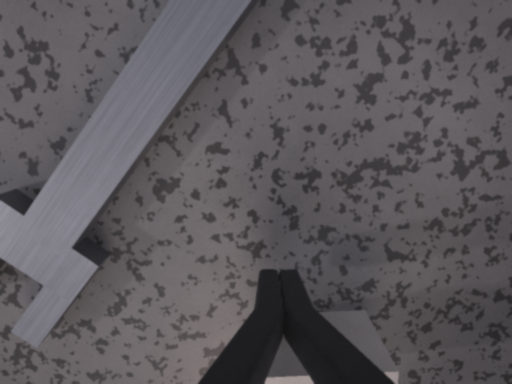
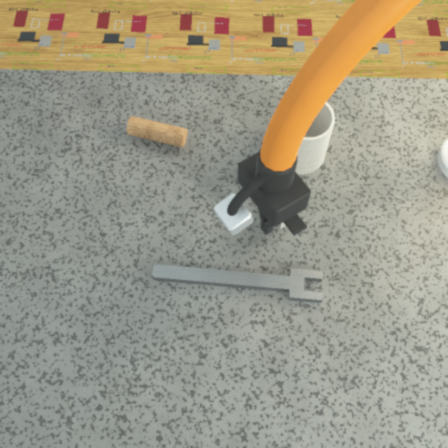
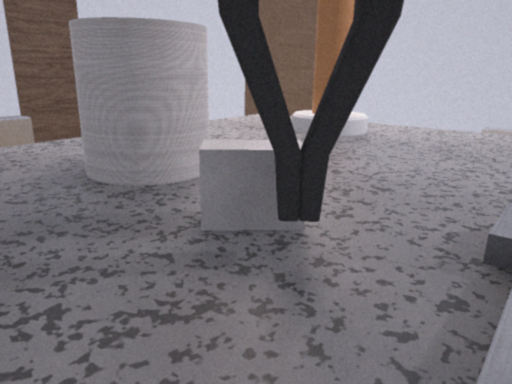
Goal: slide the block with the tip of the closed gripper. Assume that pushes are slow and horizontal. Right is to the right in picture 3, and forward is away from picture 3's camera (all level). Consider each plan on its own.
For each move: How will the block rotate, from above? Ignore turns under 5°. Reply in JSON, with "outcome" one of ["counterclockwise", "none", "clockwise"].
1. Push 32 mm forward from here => {"outcome": "counterclockwise"}
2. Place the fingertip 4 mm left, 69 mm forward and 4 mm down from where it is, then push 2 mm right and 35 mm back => {"outcome": "clockwise"}
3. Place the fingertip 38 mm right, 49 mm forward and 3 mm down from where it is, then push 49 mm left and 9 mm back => {"outcome": "counterclockwise"}
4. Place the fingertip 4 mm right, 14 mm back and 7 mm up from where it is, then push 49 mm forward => {"outcome": "counterclockwise"}
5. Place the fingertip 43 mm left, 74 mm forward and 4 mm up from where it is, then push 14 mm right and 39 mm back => {"outcome": "counterclockwise"}
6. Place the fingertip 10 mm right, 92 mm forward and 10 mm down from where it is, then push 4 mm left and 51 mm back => {"outcome": "clockwise"}
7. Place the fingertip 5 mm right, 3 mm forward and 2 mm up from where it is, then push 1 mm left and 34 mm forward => {"outcome": "counterclockwise"}
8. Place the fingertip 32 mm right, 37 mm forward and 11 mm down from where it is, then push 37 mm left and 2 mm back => {"outcome": "none"}
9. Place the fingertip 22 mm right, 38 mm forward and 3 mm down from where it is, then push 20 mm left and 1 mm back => {"outcome": "none"}
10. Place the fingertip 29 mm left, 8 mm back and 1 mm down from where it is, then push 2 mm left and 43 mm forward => {"outcome": "clockwise"}
